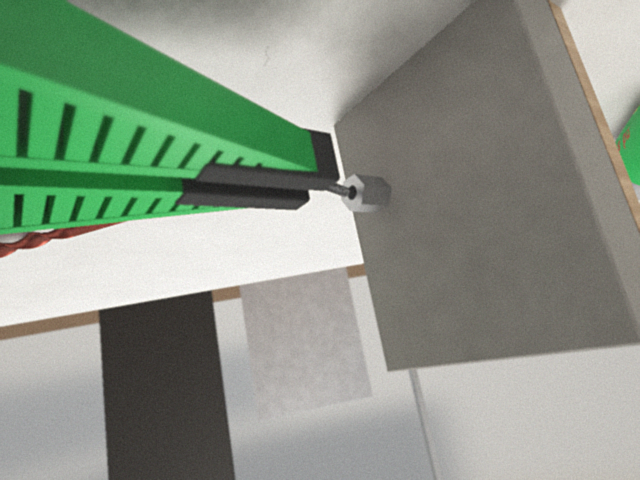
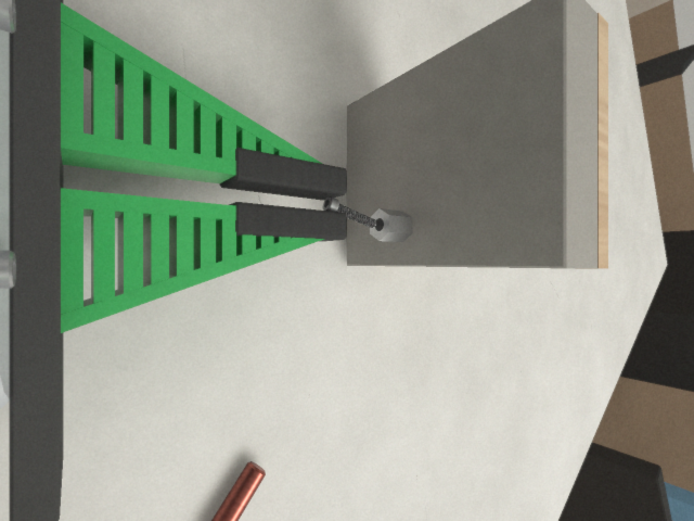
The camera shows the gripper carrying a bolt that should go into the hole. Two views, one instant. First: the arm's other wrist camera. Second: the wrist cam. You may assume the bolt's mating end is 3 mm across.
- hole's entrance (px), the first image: (351, 192)
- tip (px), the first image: (345, 192)
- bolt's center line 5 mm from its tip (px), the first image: (334, 187)
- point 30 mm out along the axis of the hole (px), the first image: (252, 184)
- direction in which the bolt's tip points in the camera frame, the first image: [0.63, 0.13, 0.77]
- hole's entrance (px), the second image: (379, 224)
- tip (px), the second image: (373, 224)
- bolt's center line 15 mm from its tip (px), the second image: (333, 206)
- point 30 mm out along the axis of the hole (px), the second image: (294, 217)
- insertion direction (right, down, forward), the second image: [0.80, 0.00, 0.60]
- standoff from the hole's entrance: 2.4 mm
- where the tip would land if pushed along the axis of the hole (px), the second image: (379, 224)
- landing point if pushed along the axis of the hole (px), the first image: (352, 192)

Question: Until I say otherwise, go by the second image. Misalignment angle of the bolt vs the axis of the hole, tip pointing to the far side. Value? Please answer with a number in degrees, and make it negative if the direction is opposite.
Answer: -5

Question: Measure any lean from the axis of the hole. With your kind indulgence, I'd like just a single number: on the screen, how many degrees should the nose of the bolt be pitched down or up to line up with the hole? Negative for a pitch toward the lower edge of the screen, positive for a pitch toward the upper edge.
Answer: +15°

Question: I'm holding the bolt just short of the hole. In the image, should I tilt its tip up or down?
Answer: Up

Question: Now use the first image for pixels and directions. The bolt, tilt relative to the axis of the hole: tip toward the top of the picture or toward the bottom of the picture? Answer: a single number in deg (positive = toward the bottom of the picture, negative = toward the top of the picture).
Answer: 10

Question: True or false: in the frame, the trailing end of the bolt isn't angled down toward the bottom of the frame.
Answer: True
